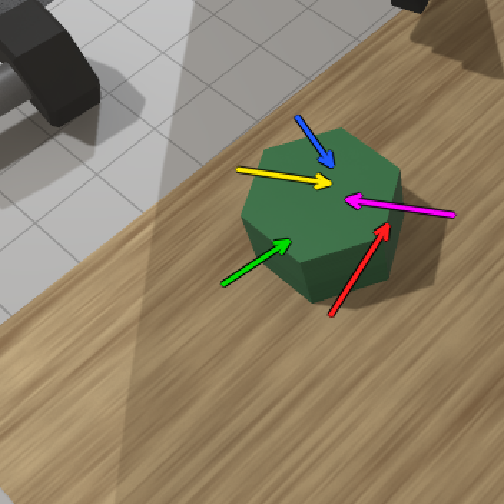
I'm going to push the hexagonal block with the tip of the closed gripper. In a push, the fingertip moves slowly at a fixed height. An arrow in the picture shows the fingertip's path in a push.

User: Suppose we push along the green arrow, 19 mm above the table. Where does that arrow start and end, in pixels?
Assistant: From (223, 284) to (287, 241)

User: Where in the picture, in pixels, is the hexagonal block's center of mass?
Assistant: (326, 215)

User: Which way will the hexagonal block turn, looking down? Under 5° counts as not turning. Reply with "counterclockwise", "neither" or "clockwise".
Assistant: neither
